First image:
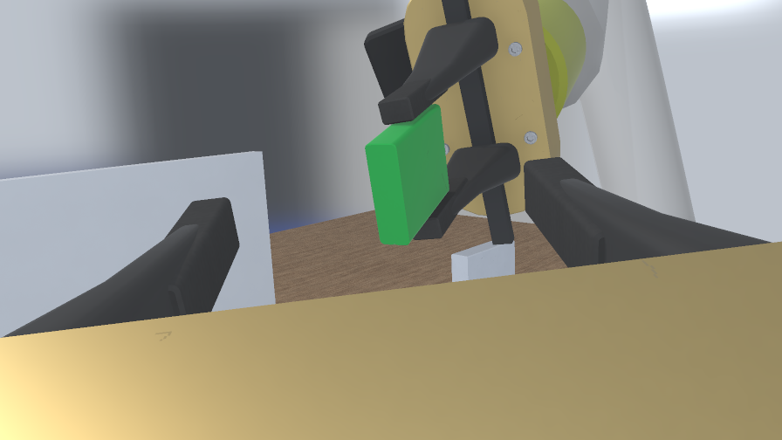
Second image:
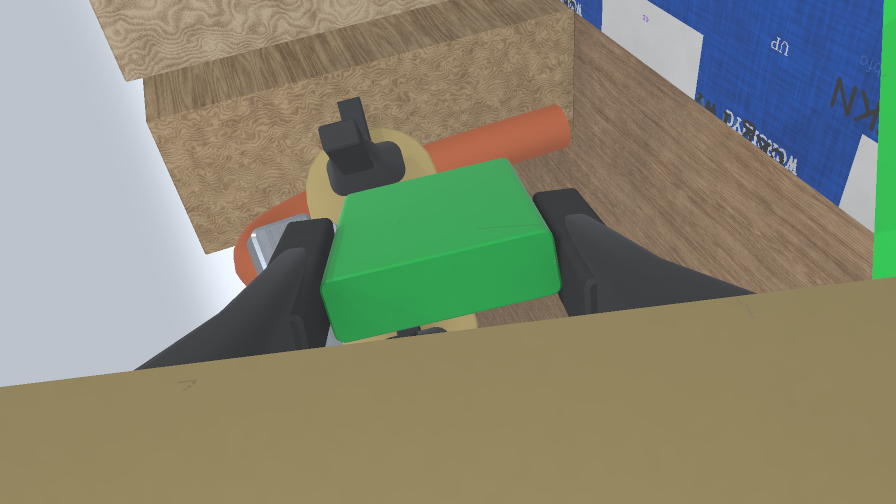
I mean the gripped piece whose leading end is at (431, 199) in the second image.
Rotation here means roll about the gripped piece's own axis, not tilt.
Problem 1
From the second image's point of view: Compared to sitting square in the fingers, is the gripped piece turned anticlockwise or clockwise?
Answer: anticlockwise
